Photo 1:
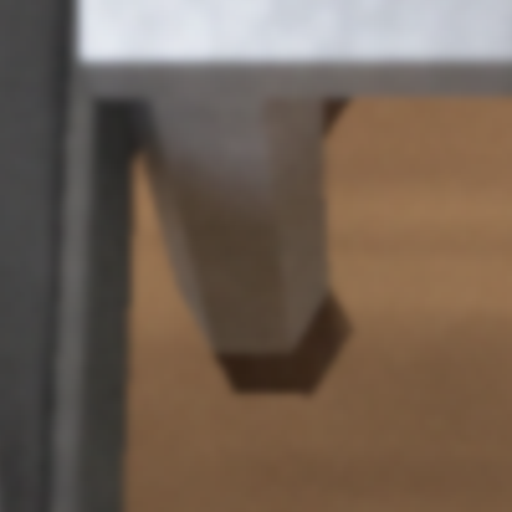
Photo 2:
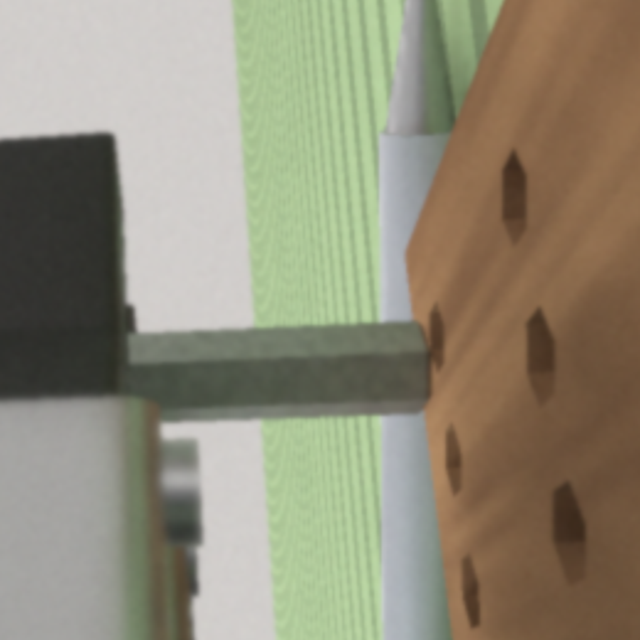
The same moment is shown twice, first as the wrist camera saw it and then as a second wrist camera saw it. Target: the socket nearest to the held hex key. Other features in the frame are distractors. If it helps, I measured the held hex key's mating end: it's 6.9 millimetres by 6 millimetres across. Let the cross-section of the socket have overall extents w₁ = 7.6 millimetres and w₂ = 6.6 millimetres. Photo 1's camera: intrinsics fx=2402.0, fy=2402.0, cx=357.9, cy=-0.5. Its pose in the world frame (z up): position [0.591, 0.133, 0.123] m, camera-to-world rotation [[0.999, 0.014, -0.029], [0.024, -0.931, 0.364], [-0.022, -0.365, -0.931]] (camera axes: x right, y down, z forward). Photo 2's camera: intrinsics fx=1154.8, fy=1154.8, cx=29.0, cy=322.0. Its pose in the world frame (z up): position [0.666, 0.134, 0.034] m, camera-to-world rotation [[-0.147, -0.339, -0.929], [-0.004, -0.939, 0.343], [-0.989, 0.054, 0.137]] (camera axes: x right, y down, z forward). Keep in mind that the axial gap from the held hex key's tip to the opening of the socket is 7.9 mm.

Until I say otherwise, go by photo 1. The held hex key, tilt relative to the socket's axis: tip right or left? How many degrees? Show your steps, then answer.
Tip at (253, 289)
30 mm back along its center line: (217, 64)
If it were straight, that would be at (198, 64)
The difference has a component of 19.4 px right
At about 29.62 px/mm, that's 19.4 / 29.62 = 0.7 mm
Its rear end leans asin(0.7 / 30) = 1° that way, so its tip points left
Final answer: 1° left
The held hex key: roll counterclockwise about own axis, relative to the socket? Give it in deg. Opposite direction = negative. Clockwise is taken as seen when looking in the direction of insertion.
1
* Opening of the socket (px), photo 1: (276, 327)
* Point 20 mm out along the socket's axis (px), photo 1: (250, 210)
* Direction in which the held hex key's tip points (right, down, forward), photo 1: [0.00, 0.37, 0.93]
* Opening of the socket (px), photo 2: (539, 357)
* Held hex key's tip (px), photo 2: (423, 367)
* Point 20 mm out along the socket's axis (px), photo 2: (254, 370)
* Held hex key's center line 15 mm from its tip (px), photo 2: (214, 375)
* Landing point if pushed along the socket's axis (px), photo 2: (537, 362)
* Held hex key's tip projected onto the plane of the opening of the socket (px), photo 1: (263, 330)
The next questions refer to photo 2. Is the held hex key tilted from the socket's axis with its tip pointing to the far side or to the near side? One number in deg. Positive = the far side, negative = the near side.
1
